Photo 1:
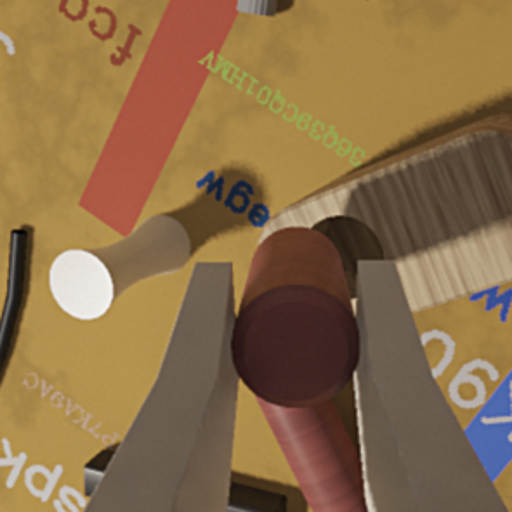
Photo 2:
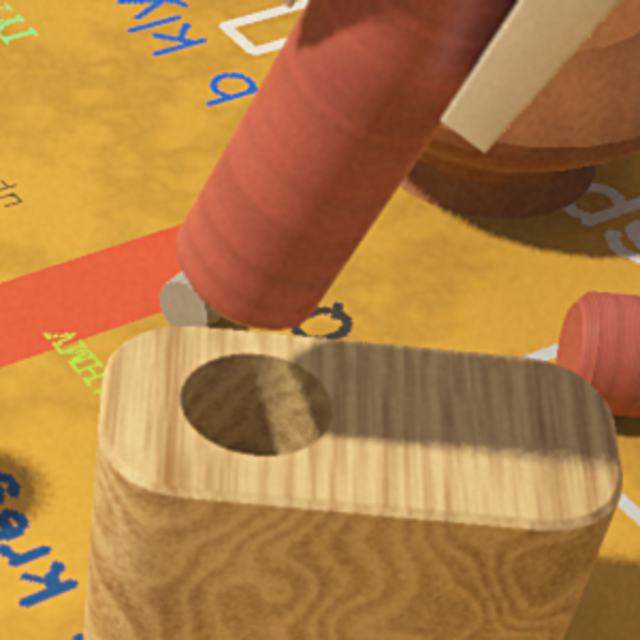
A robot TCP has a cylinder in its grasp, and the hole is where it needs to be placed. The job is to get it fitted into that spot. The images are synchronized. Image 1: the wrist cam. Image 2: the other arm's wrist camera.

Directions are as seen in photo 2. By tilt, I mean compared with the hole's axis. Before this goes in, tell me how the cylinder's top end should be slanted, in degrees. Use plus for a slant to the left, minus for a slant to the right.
+19°

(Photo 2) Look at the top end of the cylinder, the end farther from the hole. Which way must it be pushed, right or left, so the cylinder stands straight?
Left

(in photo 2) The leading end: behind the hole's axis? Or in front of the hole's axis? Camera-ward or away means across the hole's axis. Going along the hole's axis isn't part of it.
Behind

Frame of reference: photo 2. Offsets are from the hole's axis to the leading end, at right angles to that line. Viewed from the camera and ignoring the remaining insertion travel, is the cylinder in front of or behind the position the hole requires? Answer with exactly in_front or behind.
behind

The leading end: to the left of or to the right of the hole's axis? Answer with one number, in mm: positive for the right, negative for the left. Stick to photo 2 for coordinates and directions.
-4.5

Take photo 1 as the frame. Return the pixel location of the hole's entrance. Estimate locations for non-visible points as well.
(341, 258)

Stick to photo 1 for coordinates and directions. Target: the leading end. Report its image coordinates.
(296, 269)

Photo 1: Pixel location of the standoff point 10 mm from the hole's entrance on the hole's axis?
(328, 269)

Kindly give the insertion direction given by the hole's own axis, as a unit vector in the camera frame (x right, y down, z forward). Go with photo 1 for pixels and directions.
[0.30, -0.27, 0.92]

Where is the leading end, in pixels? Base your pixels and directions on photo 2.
(240, 280)

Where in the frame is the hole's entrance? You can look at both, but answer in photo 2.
(256, 403)

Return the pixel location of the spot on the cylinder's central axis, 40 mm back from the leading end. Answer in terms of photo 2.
(404, 17)

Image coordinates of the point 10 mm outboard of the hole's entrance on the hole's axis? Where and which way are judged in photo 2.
(266, 342)

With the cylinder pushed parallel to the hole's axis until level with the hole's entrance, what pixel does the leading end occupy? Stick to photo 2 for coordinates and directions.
(225, 383)

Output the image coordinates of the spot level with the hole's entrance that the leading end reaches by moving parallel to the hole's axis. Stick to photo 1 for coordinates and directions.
(320, 250)

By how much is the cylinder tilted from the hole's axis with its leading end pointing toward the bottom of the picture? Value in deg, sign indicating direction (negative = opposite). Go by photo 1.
3
